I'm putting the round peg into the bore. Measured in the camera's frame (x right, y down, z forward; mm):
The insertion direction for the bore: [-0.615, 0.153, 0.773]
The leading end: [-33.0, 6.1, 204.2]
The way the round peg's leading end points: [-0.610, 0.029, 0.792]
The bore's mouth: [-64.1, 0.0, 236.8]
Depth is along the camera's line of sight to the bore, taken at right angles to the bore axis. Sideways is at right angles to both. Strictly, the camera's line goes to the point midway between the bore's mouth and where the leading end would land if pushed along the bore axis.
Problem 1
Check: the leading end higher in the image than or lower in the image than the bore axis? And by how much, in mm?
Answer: 13.5 mm lower
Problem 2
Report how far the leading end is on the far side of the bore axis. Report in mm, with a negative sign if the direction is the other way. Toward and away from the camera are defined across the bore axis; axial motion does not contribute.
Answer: +0.3
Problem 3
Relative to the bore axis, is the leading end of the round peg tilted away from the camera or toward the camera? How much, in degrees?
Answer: 3° away
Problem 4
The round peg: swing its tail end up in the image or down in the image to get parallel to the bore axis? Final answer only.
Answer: up
